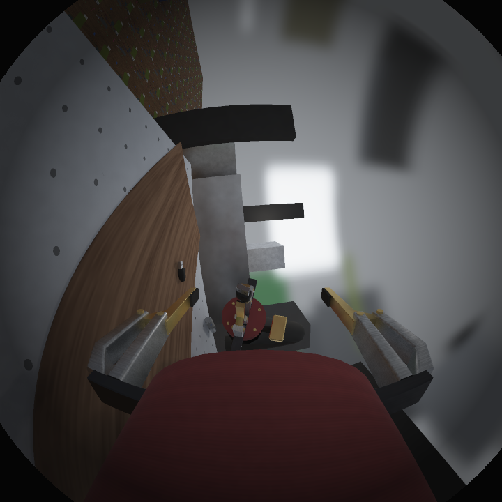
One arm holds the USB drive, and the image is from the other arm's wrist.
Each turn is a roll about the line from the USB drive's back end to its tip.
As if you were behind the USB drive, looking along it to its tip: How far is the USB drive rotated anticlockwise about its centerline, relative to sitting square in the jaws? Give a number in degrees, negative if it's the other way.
10
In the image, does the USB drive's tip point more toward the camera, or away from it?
toward
